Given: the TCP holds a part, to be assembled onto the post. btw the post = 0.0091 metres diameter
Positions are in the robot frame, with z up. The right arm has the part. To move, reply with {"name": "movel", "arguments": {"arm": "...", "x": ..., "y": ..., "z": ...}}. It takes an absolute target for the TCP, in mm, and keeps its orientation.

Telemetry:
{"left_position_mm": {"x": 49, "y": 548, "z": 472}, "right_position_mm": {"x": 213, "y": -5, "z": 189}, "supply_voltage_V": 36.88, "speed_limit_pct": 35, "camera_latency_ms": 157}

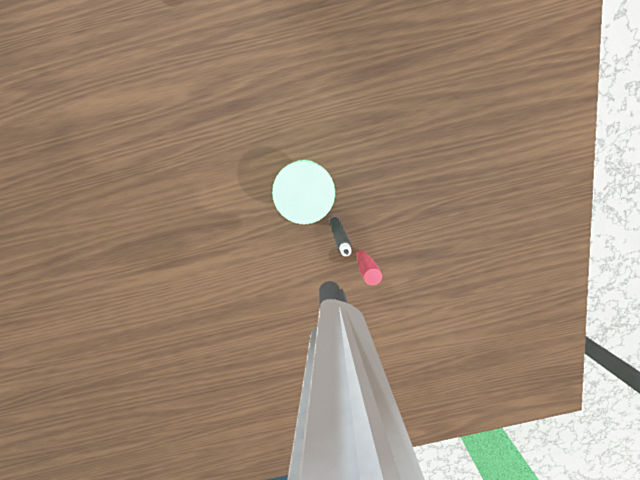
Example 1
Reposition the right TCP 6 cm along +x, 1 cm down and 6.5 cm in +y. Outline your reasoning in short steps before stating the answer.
Now at {"x": 213, "y": -5, "z": 189}
Move by {"x": 60, "y": 65, "z": -10}
x: 213 + 60 = 273
y: -5 + 65 = 60
z: 189 - 10 = 179
So: {"name": "movel", "arguments": {"arm": "right", "x": 273, "y": 60, "z": 179}}
